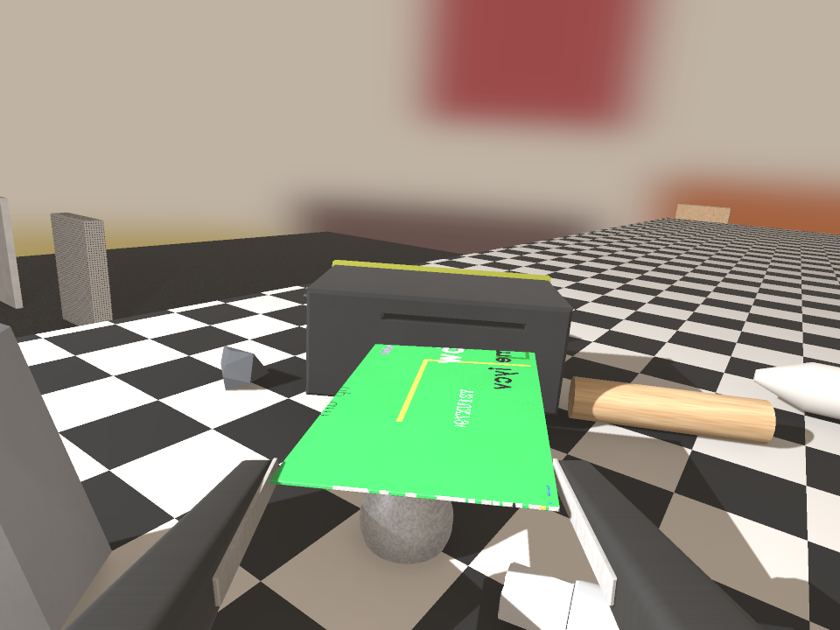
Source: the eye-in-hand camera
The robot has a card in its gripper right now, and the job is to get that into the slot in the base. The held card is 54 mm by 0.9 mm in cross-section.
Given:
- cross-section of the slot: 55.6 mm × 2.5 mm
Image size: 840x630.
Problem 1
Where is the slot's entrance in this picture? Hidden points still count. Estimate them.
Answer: (453, 322)

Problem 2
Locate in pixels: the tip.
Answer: (453, 349)

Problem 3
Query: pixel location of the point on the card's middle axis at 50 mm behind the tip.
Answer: (433, 412)

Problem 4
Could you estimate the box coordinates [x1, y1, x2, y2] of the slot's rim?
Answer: [381, 313, 526, 330]

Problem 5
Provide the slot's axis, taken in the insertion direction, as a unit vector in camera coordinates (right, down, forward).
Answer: [0.05, -0.27, 0.96]

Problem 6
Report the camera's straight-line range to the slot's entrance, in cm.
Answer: 20.3 cm

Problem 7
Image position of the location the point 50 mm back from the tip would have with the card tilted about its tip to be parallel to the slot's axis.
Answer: (454, 415)

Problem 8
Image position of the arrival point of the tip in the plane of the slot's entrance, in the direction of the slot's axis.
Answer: (452, 327)

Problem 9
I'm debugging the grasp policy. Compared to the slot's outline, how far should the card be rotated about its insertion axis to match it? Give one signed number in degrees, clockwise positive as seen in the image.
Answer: 4°

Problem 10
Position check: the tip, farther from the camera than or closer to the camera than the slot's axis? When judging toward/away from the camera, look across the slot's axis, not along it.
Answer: Farther

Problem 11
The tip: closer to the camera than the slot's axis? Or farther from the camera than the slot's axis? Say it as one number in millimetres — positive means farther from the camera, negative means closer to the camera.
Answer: 2.1

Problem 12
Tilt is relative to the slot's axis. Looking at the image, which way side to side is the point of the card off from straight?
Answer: Right

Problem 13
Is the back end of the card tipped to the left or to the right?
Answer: left

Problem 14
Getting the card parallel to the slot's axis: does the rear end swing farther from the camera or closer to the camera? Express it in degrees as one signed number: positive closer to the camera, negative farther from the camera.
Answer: -1

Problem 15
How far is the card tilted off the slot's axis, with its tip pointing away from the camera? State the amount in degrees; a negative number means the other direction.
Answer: 1
